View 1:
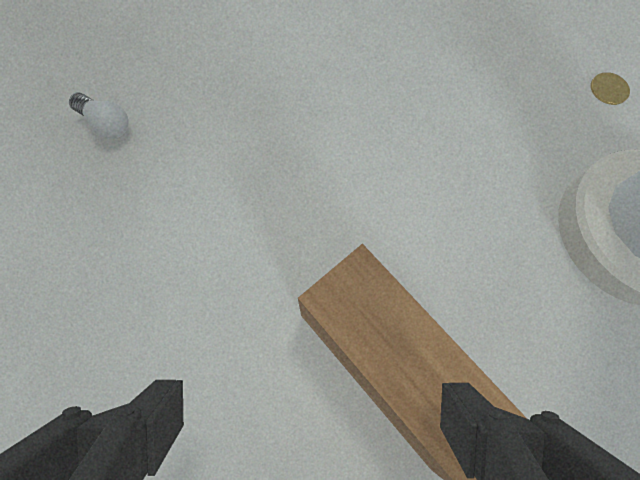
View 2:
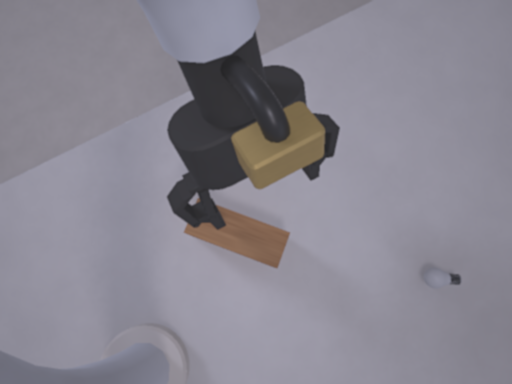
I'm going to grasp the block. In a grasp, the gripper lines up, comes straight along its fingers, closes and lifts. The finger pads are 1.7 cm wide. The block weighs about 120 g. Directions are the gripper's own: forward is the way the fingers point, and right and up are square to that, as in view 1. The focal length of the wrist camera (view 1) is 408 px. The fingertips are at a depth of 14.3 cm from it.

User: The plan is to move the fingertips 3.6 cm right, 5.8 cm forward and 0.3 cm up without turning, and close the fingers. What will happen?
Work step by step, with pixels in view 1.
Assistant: Open fingertips: (294, 337) and (477, 340)
Their height above the table: 1.9 cm
Way in: clear.
The fingers overlap it by 4.1 cm from their tips.
Width at the pads: 7.5 cm
Once gripped, the pads press on it head-on.
Weight: about 120 g
Center of mass: (398, 362)
The pads can hold that.
Answer: It's held firmly, and lifts cleanly.
